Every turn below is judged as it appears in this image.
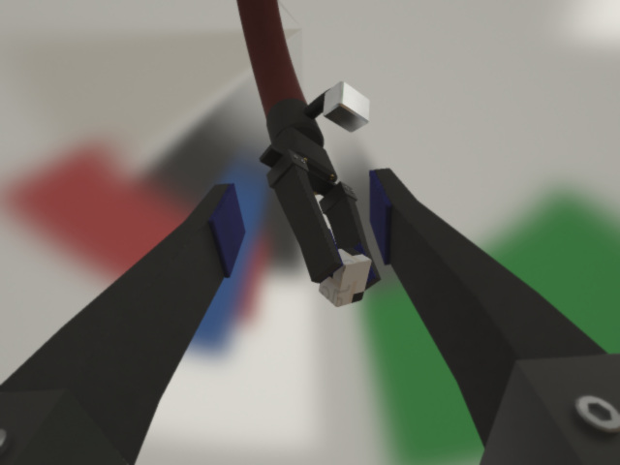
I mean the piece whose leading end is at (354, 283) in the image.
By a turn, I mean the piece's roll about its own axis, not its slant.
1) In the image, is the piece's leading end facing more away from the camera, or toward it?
toward

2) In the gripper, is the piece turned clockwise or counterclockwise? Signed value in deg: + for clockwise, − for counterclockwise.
-23.5
